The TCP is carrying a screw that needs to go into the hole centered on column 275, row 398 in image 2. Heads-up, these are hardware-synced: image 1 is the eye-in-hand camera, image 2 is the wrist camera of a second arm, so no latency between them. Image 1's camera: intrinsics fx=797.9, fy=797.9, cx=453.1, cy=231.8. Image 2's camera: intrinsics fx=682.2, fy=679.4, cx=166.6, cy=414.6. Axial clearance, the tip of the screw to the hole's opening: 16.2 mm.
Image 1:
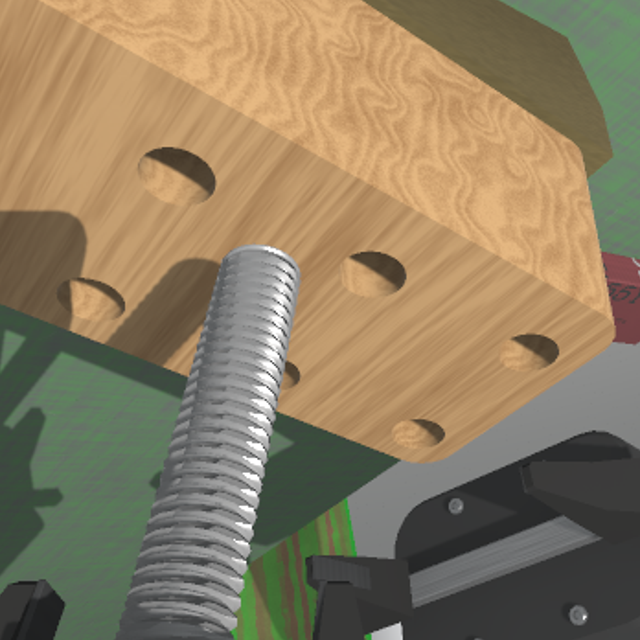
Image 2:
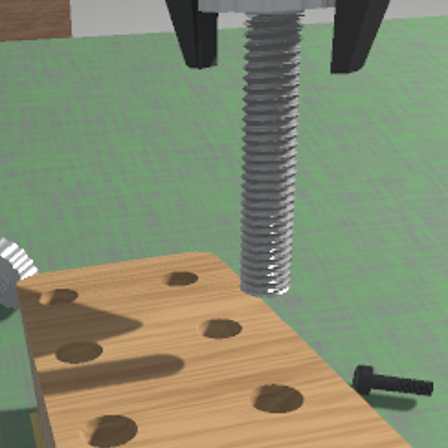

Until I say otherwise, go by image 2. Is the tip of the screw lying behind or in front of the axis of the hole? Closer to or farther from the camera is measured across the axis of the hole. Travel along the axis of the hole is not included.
behind
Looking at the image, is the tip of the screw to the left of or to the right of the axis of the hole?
left
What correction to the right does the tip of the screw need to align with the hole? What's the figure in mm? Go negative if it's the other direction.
3.5
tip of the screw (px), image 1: (261, 269)
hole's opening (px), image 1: (372, 275)
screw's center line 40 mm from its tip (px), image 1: (201, 528)
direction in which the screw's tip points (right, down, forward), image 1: [0.00, -0.69, 0.72]
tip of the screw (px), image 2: (264, 288)
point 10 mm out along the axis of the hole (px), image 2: (277, 358)
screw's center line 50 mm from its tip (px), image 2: (273, 49)
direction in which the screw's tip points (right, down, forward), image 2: [0.05, 0.84, 0.55]
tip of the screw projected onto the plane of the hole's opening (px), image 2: (262, 349)
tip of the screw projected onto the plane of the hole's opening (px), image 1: (278, 197)
